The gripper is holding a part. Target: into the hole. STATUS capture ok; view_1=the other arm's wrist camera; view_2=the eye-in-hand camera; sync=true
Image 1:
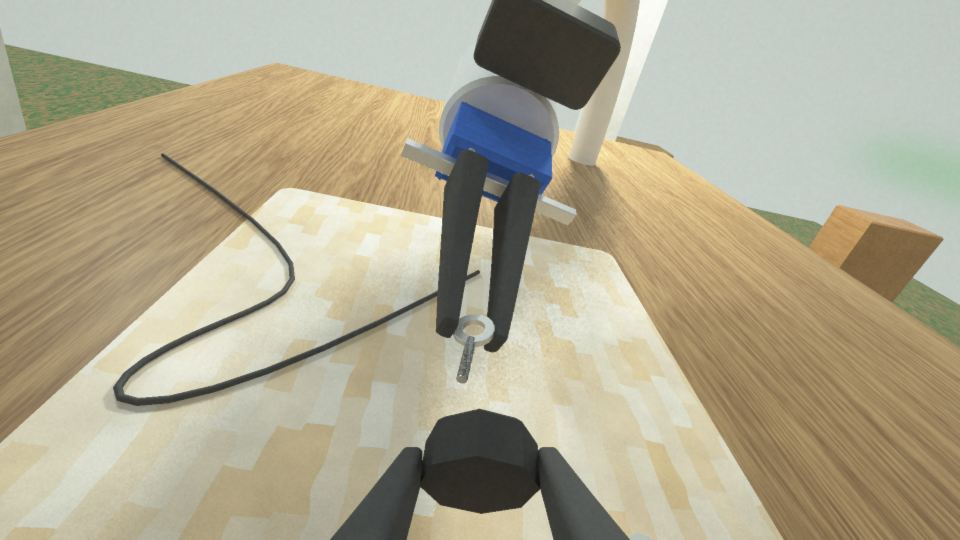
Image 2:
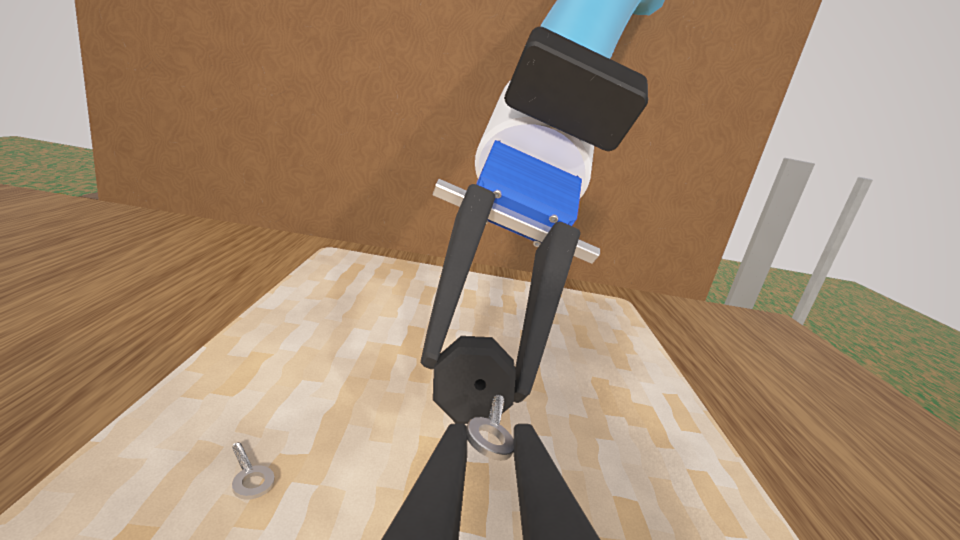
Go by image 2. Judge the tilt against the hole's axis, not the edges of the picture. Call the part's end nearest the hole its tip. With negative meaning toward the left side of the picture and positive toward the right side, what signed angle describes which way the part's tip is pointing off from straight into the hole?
+7°
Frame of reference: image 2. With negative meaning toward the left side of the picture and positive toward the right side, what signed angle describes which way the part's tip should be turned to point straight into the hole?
-7°
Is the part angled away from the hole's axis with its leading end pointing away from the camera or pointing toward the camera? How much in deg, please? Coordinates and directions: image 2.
0 deg
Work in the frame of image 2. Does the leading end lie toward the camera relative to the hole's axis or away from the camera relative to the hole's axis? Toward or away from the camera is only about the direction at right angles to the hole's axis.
toward
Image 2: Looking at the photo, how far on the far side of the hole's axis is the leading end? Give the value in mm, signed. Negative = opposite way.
-1.7
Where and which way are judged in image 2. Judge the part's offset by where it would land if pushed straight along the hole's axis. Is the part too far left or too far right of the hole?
right
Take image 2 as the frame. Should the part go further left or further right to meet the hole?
left
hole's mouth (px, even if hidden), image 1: (476, 431)
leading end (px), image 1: (461, 379)
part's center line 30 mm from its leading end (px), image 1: (476, 320)
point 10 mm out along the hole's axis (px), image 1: (477, 404)
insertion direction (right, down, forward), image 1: [-0.05, 0.63, -0.78]
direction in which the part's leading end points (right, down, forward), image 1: [-0.16, 0.58, -0.80]
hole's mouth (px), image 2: (480, 384)
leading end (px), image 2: (498, 400)
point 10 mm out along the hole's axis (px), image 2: (479, 396)
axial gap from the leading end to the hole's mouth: 16.3 mm
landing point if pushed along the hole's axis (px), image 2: (497, 380)
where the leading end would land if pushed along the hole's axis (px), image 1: (457, 423)
